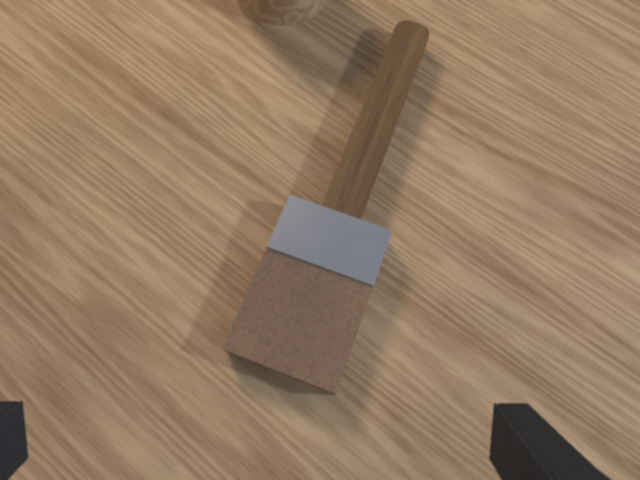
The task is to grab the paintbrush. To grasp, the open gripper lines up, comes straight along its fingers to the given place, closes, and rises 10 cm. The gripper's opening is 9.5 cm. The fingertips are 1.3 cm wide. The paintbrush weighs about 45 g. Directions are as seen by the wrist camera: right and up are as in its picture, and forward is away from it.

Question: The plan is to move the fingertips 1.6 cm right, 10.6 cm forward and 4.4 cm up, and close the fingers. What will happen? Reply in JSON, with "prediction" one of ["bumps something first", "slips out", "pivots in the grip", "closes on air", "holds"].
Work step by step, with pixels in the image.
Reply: Open fingertips: (218, 227) and (437, 230)
Their height above the table: 1.1 cm
Way in: clear.
The fingers overlap it by 0.6 cm from their tips.
Width at the pads: 5.2 cm
Once gripped, the pads press on it about 10° from head-on.
Weight: about 45 g
Center of mass: (341, 214)
The pads can hold that.
Answer: {"prediction": "holds"}
